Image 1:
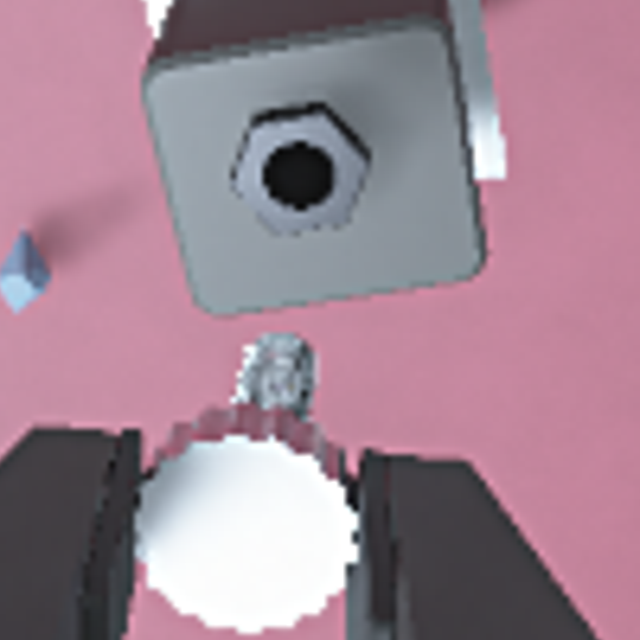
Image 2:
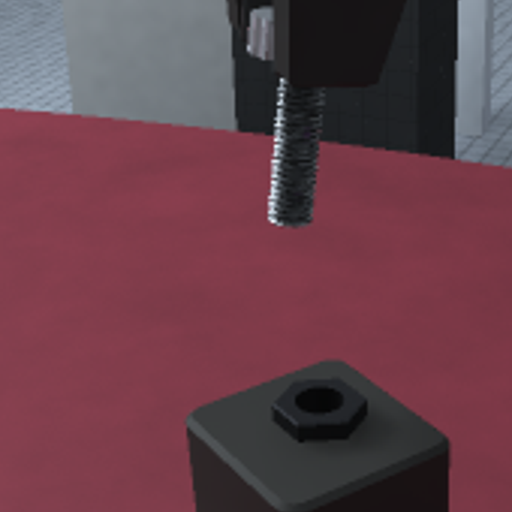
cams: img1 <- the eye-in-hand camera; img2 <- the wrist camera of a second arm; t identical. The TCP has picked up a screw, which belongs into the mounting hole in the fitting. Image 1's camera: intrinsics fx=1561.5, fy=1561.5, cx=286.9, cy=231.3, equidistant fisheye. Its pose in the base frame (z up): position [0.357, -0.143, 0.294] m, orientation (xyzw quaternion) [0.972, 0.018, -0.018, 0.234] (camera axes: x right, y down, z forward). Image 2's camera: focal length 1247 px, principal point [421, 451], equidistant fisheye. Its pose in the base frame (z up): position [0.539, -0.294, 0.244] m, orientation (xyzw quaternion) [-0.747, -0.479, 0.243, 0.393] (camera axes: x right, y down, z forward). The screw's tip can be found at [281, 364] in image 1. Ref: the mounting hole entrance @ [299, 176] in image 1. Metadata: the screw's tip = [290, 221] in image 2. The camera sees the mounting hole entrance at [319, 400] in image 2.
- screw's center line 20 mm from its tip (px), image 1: [262, 450]
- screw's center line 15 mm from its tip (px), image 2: [297, 138]
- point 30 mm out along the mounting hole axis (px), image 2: [314, 257]
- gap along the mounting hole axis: 37.7 mm
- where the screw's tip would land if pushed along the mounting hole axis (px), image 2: [298, 404]
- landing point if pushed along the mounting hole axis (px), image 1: [295, 205]
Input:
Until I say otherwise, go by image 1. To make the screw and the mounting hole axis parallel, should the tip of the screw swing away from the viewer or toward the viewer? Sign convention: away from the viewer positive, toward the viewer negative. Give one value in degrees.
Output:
-8
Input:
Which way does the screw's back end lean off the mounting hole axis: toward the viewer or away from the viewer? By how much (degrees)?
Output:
toward, 8°
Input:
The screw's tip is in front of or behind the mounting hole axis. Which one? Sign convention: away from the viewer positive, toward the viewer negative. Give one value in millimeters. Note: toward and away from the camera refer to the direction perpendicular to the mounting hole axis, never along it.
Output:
4.1
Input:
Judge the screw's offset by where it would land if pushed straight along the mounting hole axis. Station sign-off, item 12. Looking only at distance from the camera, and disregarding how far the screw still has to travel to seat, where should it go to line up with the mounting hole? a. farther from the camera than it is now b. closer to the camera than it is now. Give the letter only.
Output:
b
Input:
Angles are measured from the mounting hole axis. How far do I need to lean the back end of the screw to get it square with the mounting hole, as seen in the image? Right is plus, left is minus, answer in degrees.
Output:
3°
